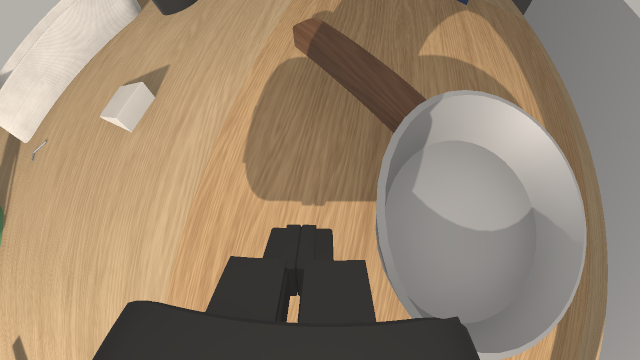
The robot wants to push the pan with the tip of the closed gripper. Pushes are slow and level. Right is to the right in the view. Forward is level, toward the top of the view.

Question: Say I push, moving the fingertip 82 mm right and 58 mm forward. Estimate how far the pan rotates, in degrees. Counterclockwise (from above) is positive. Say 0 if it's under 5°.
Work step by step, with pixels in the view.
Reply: The push goes from (302, 238) to (446, 131).
In the view, it goes mostly right.
The center of mass is at (476, 213). Projected to the push's height, it's at (482, 210).
The push's line passes above the center of mass.
Pushing right, above the center of mass, turns it clockwise.
Answer: -29

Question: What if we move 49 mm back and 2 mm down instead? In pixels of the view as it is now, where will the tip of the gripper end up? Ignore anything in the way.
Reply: (302, 341)
